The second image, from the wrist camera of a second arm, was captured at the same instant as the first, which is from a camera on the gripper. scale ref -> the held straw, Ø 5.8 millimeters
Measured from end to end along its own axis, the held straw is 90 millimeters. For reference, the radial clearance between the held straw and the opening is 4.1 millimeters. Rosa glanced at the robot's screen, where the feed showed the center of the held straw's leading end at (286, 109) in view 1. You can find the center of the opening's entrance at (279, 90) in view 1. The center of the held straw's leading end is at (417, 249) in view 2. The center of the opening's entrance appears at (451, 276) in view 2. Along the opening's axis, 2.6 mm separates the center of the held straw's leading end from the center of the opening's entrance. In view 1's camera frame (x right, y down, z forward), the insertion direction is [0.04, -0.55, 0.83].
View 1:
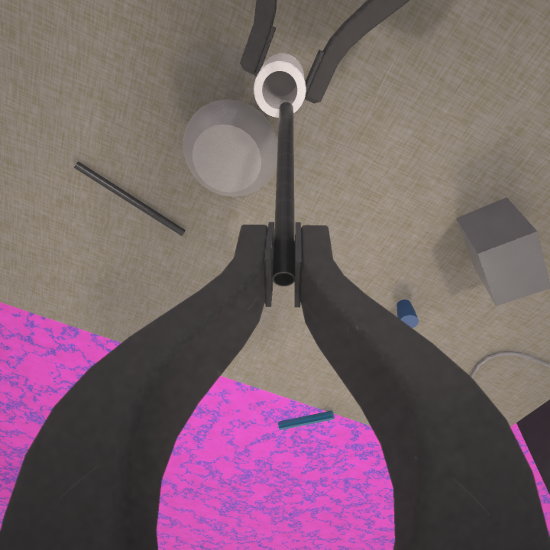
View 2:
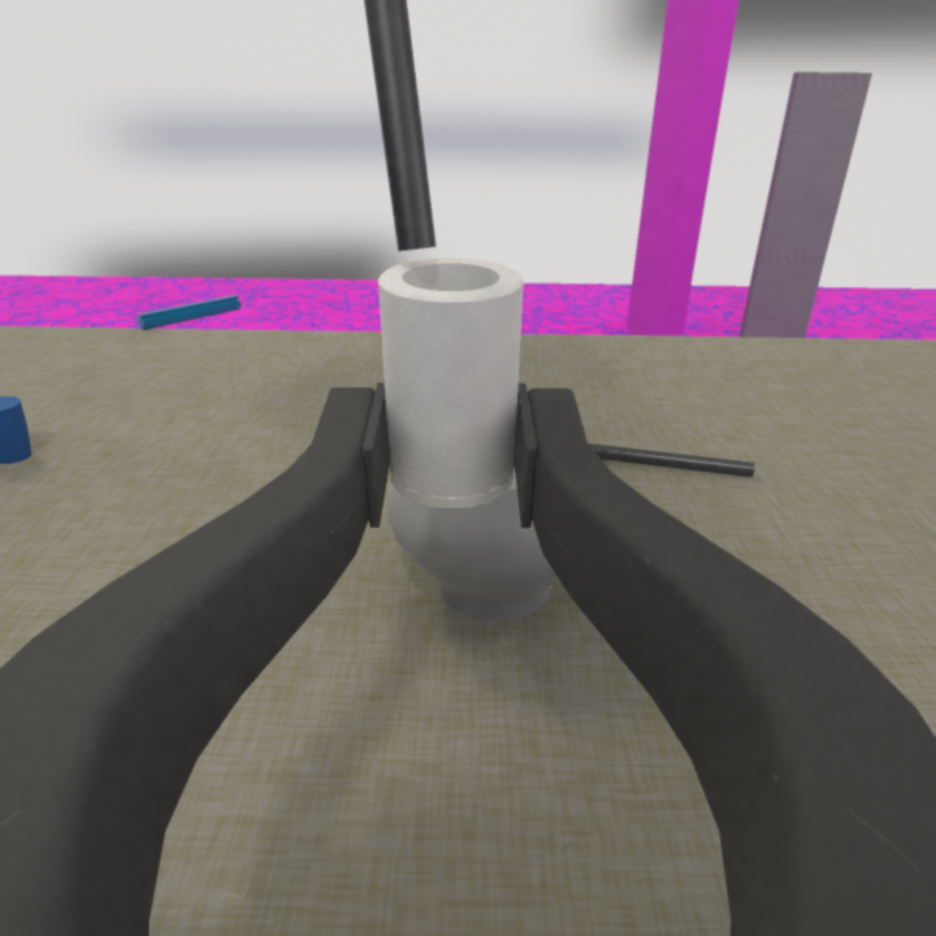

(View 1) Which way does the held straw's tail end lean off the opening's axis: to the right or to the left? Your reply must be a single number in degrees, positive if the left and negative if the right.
-1
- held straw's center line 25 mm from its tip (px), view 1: (285, 142)
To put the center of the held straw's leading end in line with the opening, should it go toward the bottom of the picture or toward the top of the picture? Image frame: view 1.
up
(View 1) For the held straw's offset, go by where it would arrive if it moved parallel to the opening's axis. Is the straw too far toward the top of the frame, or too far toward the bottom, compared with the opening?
Too far toward the bottom
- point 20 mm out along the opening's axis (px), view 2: (450, 120)
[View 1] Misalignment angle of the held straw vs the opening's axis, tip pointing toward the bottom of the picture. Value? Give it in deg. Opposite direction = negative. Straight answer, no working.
-15
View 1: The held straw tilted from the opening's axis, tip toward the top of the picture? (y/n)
yes
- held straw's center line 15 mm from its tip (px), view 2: (402, 138)
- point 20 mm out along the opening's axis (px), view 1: (278, 100)
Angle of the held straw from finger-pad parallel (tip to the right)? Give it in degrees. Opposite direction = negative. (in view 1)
-1
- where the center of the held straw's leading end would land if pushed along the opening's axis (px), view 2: (417, 267)
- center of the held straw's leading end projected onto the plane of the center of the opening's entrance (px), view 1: (286, 107)
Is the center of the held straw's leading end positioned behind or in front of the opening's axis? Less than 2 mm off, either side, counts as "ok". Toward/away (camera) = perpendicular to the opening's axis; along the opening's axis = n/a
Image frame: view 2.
behind
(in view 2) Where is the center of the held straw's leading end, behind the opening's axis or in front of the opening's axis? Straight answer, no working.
behind
